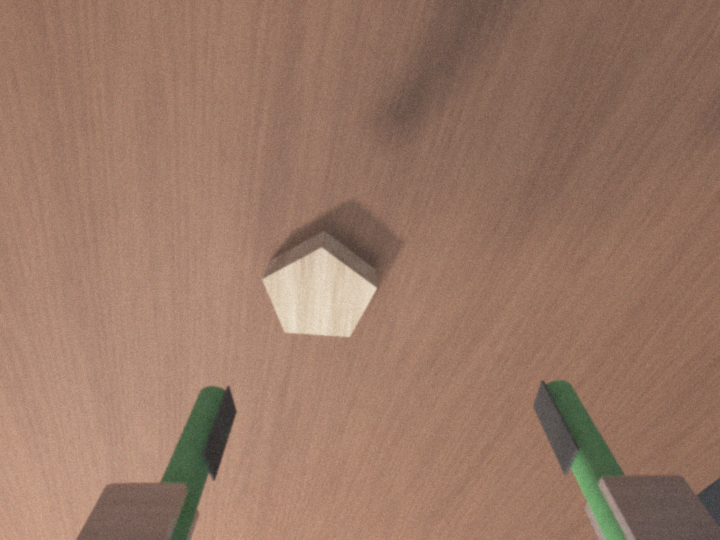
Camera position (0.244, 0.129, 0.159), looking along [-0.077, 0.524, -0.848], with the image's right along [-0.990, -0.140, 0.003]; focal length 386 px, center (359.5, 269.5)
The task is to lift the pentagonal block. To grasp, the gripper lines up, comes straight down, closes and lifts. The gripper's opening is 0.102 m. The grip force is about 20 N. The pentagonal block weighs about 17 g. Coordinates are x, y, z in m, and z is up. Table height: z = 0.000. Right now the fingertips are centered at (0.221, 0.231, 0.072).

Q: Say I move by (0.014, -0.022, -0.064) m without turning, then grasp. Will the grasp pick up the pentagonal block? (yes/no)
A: no

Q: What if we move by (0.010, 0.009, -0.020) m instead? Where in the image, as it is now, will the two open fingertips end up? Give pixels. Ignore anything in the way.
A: (222, 368) and (483, 364)
